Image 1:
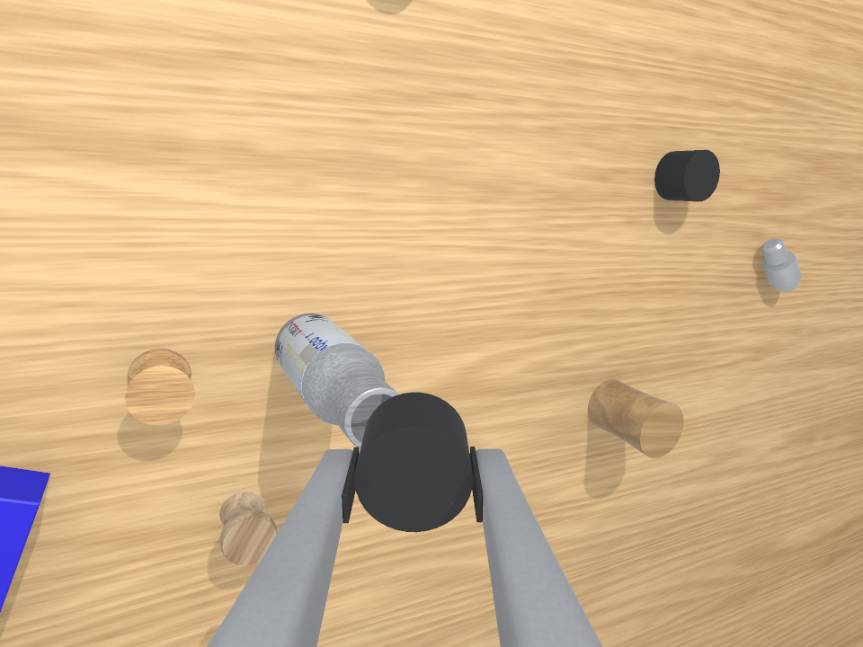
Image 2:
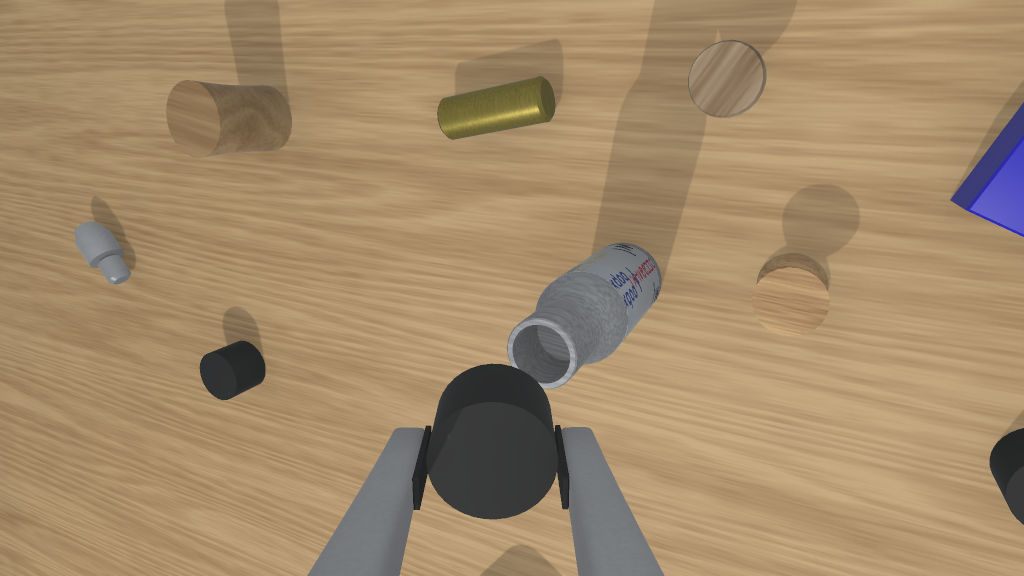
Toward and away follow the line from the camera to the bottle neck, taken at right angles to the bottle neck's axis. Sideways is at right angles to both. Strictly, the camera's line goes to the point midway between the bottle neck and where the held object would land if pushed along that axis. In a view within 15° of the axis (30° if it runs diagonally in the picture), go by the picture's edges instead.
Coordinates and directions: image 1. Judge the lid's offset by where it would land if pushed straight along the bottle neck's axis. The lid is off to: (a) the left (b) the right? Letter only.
b

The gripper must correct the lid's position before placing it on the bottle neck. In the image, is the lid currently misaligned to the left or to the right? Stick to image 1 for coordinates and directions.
To the right

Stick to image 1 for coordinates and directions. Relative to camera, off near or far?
Near

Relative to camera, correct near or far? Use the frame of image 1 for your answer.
Far

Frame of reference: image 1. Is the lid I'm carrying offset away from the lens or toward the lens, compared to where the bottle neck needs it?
It's offset toward the lens.

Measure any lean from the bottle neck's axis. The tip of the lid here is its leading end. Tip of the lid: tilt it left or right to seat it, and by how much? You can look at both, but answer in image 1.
Left by 20°

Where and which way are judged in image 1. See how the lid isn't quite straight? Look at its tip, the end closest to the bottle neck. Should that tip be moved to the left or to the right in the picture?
Left
